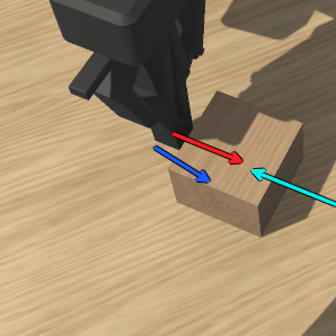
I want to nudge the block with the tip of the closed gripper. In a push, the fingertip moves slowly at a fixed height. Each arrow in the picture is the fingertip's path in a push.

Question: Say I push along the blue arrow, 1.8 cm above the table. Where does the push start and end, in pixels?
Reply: From (155, 147) to (207, 180)

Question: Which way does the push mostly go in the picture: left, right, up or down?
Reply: right

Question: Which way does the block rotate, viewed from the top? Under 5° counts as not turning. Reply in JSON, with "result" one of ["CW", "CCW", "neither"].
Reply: {"result": "CCW"}
